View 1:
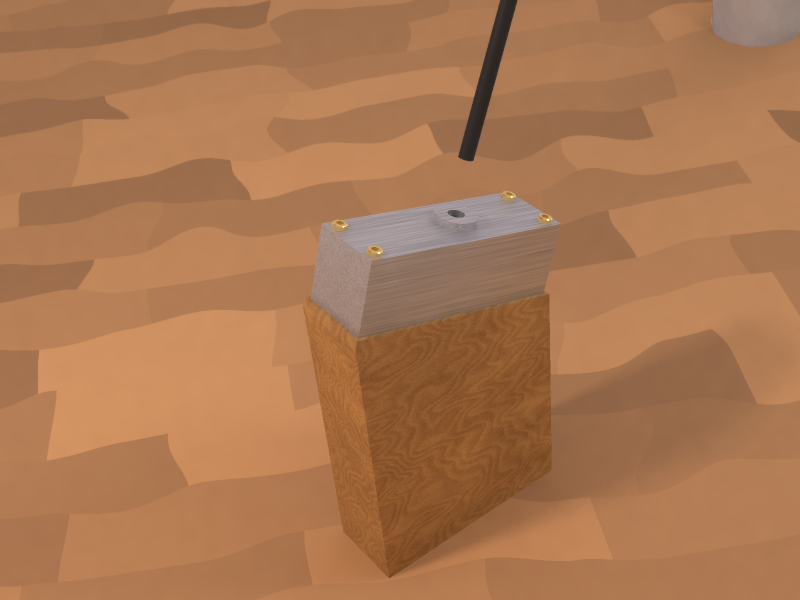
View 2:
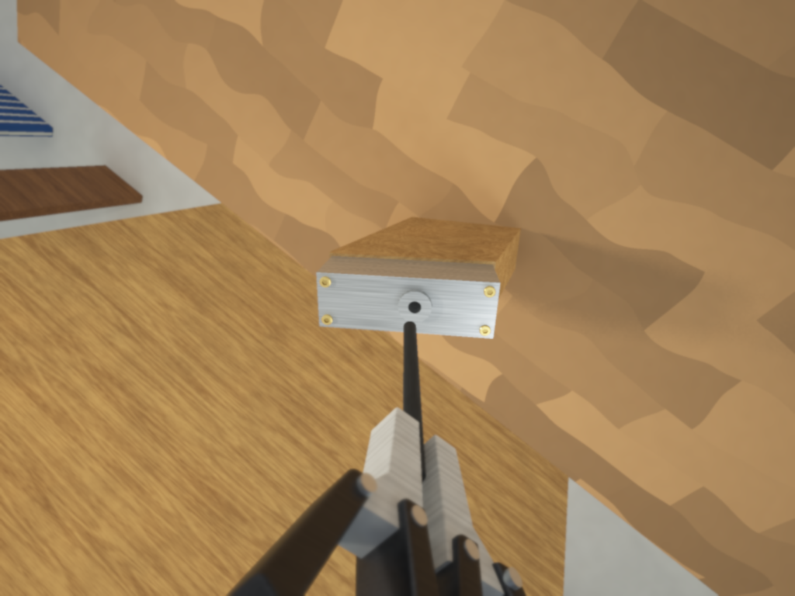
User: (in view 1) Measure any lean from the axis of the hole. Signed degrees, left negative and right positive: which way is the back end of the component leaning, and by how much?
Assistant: +3.6°
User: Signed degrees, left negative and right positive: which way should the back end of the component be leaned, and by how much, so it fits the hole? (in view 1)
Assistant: -3.6°
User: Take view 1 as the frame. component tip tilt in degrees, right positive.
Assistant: -3.6
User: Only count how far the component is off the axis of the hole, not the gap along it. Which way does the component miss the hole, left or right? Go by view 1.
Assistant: left
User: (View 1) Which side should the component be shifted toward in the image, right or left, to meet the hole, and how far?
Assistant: Right, 0.7 mm
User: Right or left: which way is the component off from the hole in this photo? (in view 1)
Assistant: It's off to the left.
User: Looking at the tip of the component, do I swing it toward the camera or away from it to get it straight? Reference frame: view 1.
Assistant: Away
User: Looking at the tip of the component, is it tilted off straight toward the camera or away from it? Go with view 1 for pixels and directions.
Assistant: Toward
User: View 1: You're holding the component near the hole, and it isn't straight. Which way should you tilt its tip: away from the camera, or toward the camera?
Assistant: away
